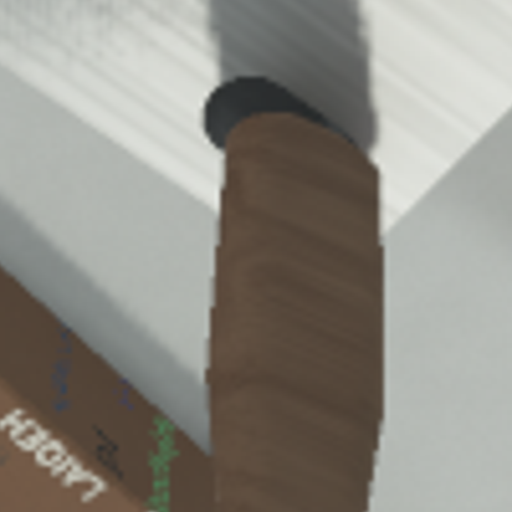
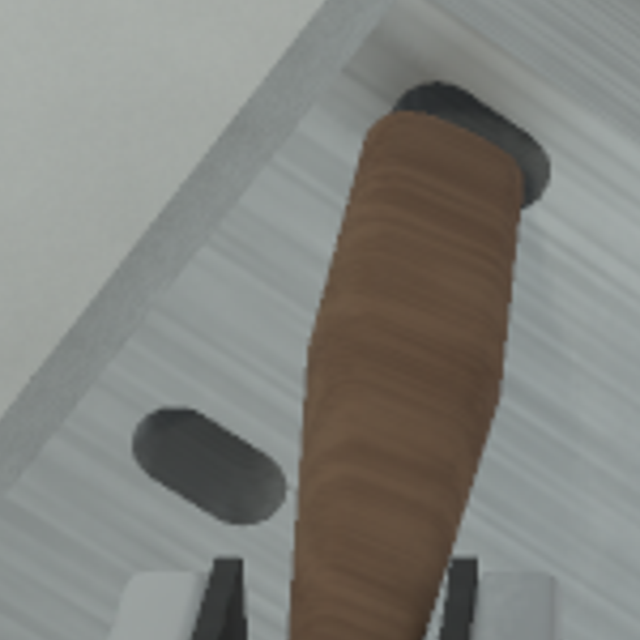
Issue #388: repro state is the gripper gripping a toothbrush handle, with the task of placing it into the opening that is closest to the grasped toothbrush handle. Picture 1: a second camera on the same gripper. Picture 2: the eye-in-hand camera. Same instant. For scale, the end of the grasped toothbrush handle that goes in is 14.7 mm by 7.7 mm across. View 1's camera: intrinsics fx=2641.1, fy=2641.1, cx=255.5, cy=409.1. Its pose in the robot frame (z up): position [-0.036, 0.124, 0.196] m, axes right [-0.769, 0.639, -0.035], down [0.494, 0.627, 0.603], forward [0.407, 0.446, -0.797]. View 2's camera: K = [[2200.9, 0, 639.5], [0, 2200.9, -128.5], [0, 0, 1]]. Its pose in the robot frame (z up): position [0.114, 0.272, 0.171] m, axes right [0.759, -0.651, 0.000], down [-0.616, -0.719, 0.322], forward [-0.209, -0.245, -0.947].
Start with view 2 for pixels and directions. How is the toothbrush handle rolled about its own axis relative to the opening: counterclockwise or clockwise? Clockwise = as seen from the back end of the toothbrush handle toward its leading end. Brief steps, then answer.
Across its leading end, its midline runs from [401, 127] to [491, 166]
Matched to the opening, that would run from [406, 120] to [486, 174]
So it's rolled about 12° counterclockwise
Final answer: Counterclockwise
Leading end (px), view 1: [304, 144]
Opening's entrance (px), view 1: [281, 140]
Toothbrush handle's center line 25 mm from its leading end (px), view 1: [298, 303]
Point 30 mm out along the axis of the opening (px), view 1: [271, 334]
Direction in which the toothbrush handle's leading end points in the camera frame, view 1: [0.03, -0.60, 0.80]
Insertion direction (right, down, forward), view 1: [0.03, -0.60, 0.80]
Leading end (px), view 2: [446, 147]
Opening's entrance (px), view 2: [470, 148]
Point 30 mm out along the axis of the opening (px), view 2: [441, 321]
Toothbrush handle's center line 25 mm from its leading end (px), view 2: [420, 287]
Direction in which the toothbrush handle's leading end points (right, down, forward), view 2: [0.00, -0.32, 0.95]
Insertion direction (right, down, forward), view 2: [0.00, -0.32, 0.95]
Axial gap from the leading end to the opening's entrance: 0.2 mm
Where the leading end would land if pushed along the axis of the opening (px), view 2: [446, 146]
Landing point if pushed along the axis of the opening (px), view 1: [304, 143]
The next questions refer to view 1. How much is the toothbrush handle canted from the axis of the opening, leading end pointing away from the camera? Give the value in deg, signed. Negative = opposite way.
0
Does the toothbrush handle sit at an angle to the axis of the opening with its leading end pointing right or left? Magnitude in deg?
0 deg
